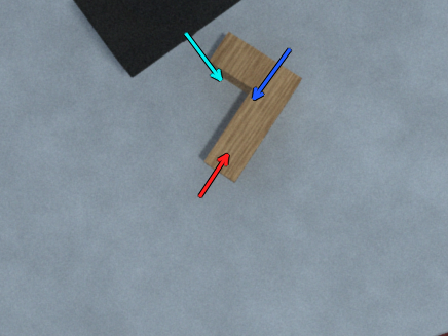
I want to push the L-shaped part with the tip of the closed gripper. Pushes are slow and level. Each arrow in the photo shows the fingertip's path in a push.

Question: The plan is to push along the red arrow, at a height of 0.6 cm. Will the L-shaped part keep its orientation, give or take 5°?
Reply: Yes
